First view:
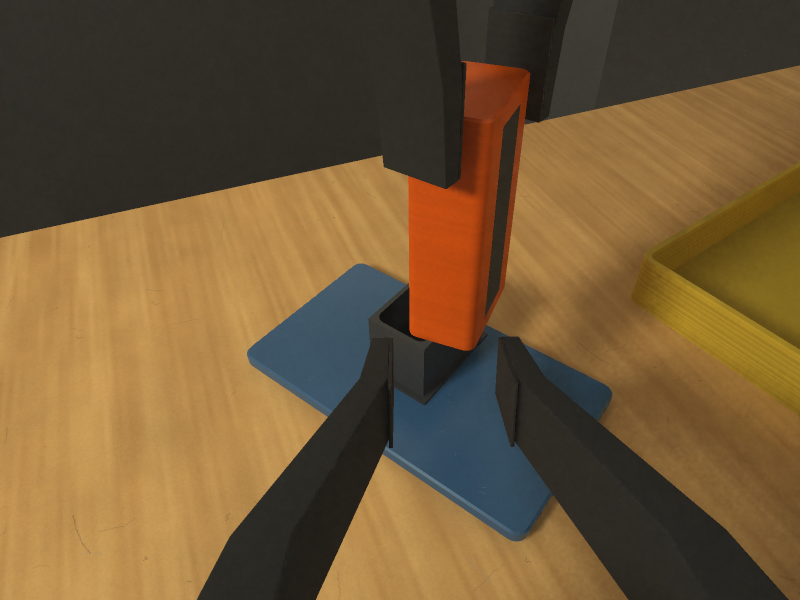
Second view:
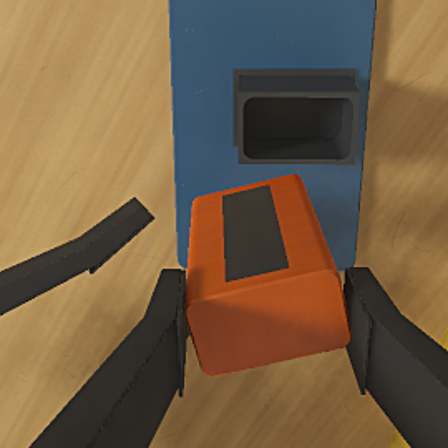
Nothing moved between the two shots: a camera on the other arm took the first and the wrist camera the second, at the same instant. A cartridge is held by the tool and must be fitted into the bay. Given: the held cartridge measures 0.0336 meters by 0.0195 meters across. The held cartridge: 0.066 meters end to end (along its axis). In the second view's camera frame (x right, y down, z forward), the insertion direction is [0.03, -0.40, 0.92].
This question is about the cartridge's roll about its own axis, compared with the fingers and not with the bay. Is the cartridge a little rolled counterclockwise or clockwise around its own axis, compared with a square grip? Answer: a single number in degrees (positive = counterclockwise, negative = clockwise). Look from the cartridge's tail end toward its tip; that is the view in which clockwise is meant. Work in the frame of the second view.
14
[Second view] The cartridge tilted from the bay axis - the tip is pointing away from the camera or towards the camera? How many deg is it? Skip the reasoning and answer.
2° away
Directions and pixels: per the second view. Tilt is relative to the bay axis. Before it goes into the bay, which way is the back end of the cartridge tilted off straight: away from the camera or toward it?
The back end is tilted 2° toward the camera.
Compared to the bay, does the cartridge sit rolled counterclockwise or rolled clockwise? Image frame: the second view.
counterclockwise
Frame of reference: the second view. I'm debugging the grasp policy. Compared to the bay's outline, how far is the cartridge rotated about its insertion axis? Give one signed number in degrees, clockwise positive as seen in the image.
-14°
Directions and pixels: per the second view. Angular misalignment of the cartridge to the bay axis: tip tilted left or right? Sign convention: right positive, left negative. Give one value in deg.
-3
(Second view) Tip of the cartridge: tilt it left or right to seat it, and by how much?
Right by 3°
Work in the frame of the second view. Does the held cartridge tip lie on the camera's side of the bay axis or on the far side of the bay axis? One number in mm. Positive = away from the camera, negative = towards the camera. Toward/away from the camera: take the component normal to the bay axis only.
18.7
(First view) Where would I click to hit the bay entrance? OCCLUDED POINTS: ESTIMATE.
(428, 302)
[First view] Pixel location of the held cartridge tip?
(459, 308)
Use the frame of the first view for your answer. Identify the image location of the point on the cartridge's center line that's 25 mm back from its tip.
(463, 238)
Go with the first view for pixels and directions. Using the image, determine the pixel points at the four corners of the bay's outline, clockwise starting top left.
(375, 318), (433, 265), (479, 287), (423, 344)
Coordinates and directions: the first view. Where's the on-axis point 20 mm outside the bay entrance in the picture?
(429, 258)
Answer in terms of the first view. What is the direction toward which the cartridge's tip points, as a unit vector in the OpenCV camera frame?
[0.01, 0.77, 0.64]
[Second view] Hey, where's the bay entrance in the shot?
(297, 129)
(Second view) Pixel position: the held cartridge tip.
(252, 214)
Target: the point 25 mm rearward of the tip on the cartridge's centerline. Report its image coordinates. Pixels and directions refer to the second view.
(257, 247)
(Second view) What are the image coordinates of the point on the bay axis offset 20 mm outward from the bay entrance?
(302, 148)
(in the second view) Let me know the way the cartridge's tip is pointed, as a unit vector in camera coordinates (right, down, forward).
[-0.01, -0.37, 0.93]
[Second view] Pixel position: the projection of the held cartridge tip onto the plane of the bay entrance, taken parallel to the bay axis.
(251, 190)
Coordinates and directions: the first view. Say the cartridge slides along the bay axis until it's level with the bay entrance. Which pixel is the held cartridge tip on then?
(455, 353)
